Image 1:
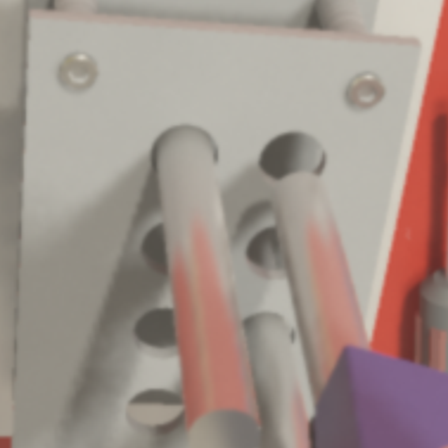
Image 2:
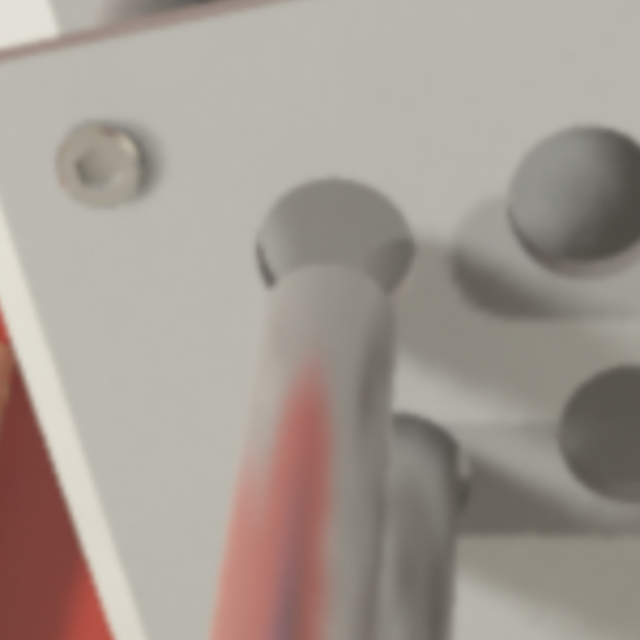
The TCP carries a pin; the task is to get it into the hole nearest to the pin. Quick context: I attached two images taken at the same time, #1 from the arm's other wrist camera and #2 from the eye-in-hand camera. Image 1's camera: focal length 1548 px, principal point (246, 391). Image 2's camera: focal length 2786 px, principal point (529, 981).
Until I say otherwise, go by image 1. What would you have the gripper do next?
It's lined up and straight, so push it straight in.
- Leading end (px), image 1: (299, 197)
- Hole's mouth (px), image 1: (292, 161)
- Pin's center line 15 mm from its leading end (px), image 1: (317, 272)
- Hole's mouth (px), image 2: (336, 254)
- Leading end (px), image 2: (328, 329)
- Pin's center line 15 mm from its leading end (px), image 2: (311, 482)
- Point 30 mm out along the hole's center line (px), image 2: (301, 556)
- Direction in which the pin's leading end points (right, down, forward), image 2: [-0.01, -0.62, 0.79]
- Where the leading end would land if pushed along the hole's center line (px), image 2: (336, 258)
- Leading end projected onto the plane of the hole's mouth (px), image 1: (290, 161)
